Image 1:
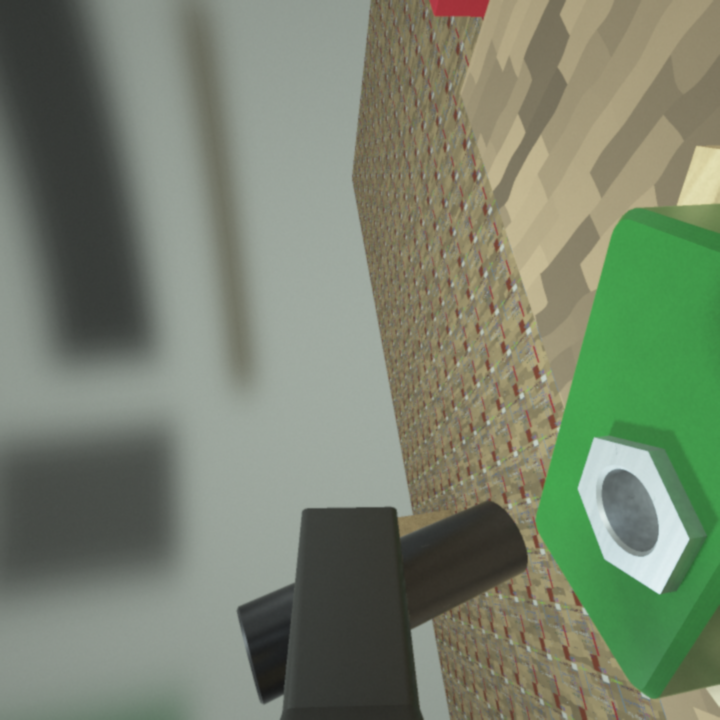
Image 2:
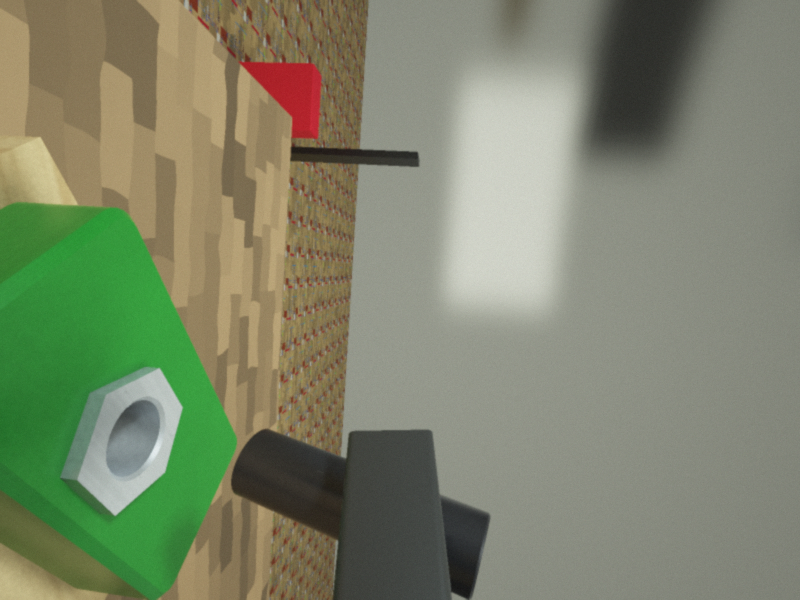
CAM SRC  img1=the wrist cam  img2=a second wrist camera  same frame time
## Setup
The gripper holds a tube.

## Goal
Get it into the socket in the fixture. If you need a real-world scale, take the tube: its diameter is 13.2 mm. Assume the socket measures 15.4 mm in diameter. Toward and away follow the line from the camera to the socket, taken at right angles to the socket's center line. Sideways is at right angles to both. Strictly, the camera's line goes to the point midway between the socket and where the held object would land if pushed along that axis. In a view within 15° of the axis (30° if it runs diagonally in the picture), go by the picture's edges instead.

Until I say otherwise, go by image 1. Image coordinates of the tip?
[501, 536]
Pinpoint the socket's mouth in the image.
[624, 509]
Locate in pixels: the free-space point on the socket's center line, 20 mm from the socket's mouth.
[527, 525]
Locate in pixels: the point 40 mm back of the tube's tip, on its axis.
[288, 636]
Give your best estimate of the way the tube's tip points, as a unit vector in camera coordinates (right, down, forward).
[0.91, -0.24, 0.35]
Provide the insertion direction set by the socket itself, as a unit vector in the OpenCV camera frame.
[0.98, -0.10, 0.15]
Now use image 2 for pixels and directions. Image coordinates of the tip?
[254, 461]
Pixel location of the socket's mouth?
[138, 437]
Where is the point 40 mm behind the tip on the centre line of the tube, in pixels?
[446, 540]
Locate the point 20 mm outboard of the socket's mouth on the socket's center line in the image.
[229, 448]
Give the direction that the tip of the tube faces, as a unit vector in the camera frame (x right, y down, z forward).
[-0.93, -0.22, 0.30]
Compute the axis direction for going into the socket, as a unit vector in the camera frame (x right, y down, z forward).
[-0.99, -0.08, 0.10]
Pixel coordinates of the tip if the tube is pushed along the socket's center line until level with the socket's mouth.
[134, 447]
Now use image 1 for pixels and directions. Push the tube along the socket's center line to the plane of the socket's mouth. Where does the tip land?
[631, 515]
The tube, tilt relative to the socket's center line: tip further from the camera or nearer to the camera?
Further
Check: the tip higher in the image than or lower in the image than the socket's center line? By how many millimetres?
Lower, 1.2 mm
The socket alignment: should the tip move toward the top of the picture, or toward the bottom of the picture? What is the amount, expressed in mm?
Up, 1.2 mm
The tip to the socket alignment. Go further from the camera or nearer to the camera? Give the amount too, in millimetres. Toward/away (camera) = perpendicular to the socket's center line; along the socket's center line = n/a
Further, 1.5 mm
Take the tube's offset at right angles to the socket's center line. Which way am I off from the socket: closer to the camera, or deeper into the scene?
Closer to the camera.
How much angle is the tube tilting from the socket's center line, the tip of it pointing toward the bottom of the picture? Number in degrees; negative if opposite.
-13
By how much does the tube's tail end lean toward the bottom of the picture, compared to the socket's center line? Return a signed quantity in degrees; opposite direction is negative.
13
